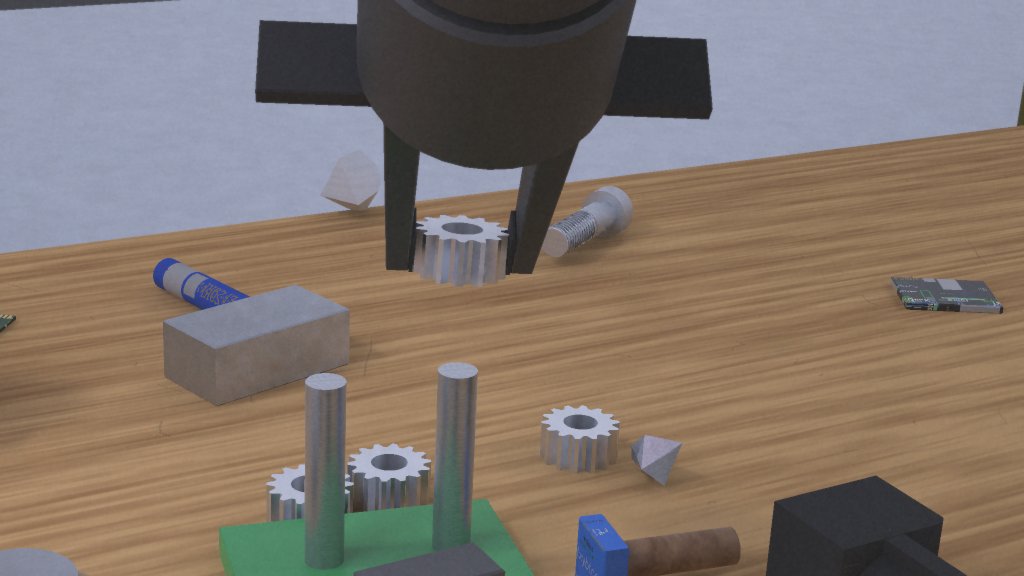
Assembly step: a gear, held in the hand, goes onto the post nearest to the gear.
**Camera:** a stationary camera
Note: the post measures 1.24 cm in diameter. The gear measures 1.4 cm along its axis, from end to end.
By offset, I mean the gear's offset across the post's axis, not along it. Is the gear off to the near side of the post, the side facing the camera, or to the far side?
far
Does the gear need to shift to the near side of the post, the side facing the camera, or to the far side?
near
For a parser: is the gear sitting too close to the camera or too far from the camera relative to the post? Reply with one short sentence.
It is too far from the camera.
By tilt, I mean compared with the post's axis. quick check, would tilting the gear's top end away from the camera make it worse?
yes
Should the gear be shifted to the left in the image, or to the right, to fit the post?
It should be shifted to the right.
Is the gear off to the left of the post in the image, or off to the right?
It's off to the left.
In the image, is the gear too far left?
Yes
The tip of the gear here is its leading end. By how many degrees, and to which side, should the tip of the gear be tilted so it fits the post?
2° to the right
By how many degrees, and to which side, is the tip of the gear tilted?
2° to the left
